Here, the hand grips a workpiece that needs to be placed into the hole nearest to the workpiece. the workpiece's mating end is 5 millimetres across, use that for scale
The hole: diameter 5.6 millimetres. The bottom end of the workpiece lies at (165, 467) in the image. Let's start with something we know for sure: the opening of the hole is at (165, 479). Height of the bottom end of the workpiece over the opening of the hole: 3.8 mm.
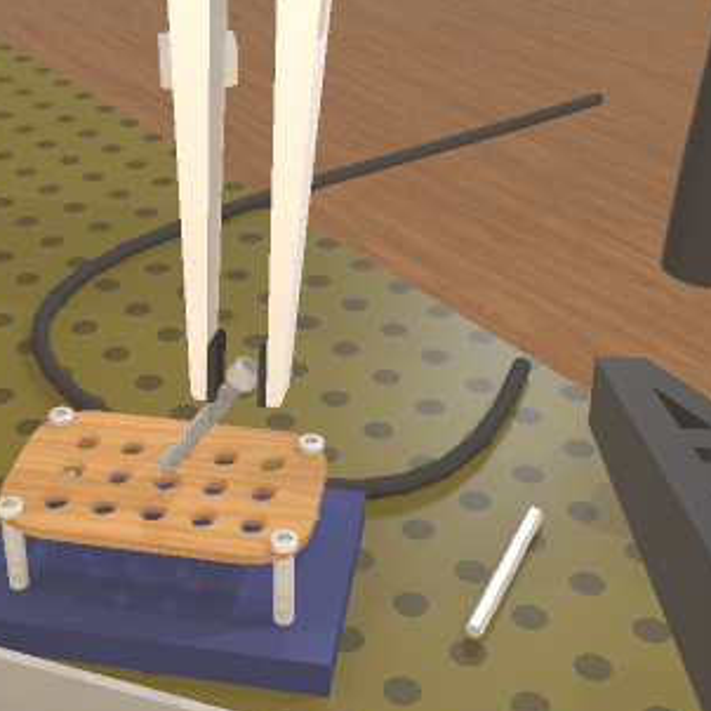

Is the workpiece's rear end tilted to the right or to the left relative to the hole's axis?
Right
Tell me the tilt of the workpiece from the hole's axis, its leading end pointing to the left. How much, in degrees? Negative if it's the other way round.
33.9
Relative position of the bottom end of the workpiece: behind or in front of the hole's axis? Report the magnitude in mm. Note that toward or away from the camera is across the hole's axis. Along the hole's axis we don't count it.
0 mm
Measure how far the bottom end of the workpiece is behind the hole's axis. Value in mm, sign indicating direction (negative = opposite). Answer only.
0
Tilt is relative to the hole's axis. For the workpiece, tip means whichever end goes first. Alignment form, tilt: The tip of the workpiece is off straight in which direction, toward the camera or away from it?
The tip is off straight by 8.5° away from the camera.
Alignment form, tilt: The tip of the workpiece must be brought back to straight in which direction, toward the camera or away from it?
The tip must be brought back 8.5° toward the camera.
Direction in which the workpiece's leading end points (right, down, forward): [-0.57, 0.67, 0.48]
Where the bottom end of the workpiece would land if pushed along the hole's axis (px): (165, 479)
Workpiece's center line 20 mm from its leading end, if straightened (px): (161, 401)
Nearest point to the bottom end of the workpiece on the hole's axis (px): (164, 467)
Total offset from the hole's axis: 0 mm
